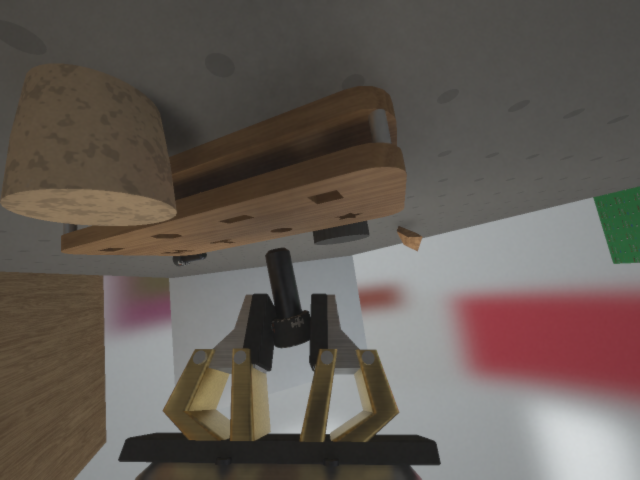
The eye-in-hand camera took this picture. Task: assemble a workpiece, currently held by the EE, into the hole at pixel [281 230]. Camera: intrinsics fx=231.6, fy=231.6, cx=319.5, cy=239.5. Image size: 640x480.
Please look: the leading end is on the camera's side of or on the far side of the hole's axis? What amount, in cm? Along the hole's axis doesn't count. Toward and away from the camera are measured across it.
Unclear from this view: probably between 1.7 cm to the camera's side and 0.4 cm to the camera's side. I'd look again from closer, or from another side.
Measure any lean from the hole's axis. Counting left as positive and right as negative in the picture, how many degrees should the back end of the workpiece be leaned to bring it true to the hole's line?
5°
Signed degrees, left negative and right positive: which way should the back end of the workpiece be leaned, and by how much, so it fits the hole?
-5°
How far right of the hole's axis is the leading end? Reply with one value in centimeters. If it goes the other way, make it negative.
-0.4
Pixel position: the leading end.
[276, 249]
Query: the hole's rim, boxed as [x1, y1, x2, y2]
[270, 227, 292, 232]
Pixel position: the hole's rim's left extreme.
[270, 231]
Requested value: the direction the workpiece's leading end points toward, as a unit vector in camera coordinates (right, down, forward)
[-0.22, -0.97, 0.13]
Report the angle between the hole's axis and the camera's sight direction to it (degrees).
79°
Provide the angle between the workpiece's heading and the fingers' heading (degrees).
30°
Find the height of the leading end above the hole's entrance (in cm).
1.2 cm
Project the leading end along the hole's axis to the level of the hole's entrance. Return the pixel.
[273, 225]
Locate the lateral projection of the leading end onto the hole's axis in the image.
[284, 251]
